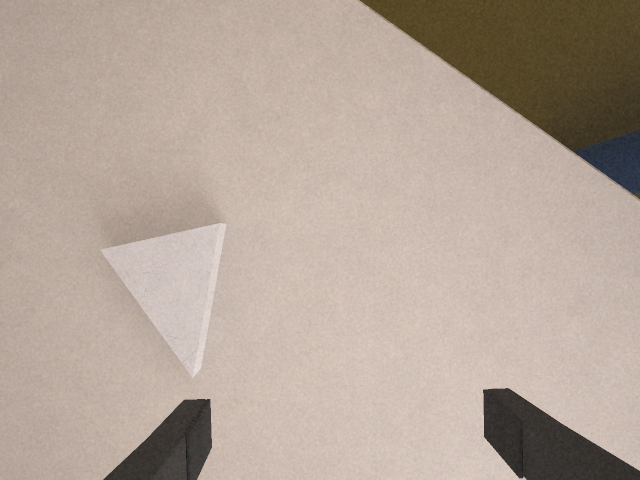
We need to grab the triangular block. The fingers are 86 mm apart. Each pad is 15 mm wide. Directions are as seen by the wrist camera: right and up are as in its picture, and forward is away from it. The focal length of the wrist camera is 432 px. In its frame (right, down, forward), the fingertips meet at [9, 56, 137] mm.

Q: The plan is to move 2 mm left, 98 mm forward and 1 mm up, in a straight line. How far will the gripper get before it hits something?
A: All the way

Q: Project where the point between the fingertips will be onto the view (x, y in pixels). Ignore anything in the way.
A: [332, 341]

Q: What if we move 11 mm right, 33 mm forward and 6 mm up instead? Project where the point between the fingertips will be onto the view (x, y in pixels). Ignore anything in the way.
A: [370, 368]

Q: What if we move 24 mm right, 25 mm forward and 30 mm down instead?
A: [409, 469]

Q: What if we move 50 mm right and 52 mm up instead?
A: [505, 252]
